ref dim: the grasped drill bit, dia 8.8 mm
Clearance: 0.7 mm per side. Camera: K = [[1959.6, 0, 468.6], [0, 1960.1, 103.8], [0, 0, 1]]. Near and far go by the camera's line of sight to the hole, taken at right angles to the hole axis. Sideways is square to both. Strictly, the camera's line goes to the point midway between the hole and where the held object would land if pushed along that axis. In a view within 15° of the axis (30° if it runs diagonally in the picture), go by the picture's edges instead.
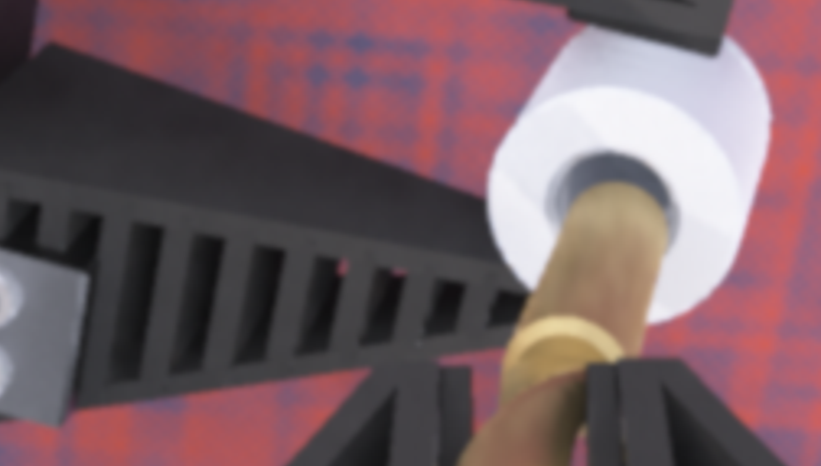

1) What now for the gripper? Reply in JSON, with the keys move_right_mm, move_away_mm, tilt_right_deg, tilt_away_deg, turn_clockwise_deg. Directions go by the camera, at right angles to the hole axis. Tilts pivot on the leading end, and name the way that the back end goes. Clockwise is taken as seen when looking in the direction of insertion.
{"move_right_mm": -1.0, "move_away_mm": -1.1, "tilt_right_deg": -1, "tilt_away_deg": 7, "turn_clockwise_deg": 0}
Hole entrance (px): (612, 211)
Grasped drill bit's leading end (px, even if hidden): (617, 229)
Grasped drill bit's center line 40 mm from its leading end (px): (554, 411)
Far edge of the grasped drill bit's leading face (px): (601, 265)
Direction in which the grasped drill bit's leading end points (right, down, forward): [0.17, -0.24, 0.96]
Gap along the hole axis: 0.6 mm
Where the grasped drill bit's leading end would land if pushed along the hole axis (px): (618, 226)
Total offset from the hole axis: 1.5 mm
